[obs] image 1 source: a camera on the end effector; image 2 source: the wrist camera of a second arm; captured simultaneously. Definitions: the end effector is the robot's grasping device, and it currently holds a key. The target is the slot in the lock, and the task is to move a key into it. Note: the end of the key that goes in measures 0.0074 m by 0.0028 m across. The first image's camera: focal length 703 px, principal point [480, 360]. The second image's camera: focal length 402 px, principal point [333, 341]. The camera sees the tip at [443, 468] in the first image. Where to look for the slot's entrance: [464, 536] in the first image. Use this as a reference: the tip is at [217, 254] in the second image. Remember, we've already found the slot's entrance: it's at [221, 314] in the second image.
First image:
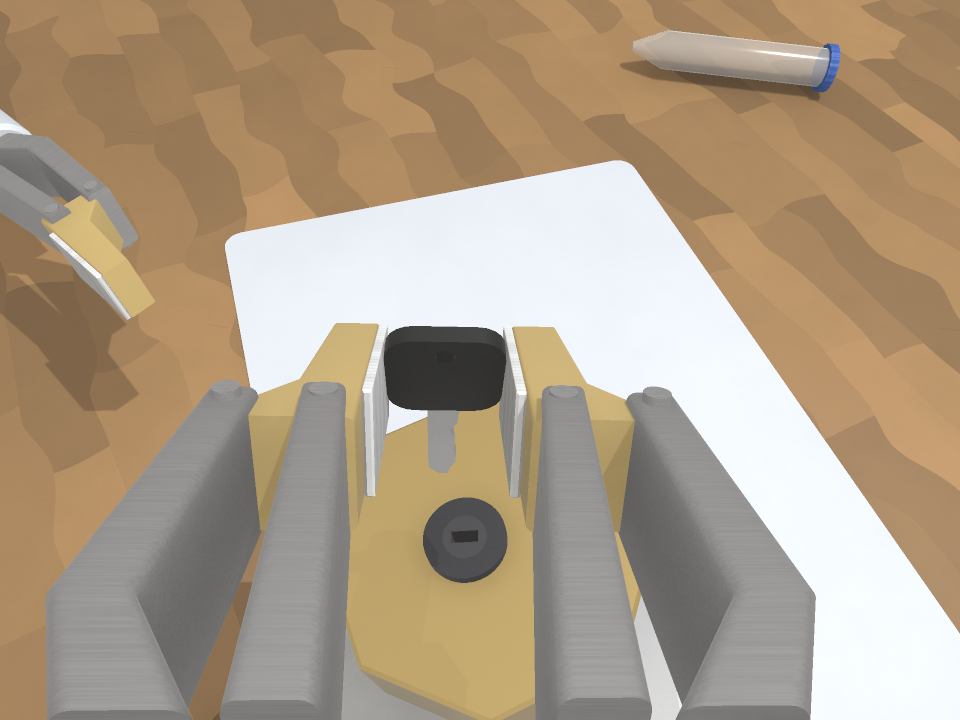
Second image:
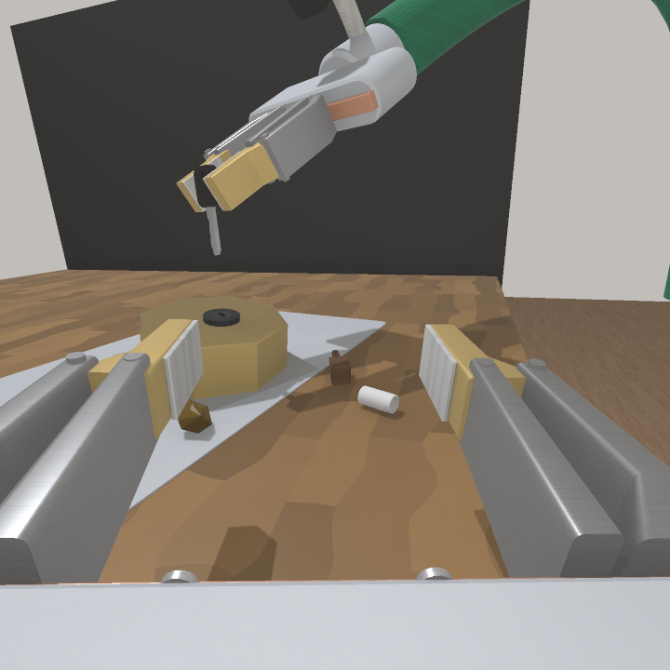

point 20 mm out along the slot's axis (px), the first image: [455, 509]
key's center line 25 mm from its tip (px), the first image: [444, 415]
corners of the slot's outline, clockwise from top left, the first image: [451, 531], [477, 530], [478, 541], [451, 542]
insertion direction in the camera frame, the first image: [0.11, 0.58, 0.81]
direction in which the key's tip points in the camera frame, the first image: [-0.05, 0.60, 0.80]
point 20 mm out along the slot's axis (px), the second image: [220, 287]
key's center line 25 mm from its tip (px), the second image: [211, 215]
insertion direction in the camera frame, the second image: [-0.07, 0.91, 0.41]
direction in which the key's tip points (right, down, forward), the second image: [0.05, 0.95, 0.32]
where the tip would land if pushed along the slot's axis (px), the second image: [219, 315]
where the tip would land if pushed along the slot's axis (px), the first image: [464, 531]

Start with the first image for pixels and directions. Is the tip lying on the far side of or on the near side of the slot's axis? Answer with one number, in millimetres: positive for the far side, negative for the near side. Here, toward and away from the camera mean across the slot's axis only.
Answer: 1.6

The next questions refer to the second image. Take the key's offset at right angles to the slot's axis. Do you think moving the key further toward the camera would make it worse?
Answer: Yes
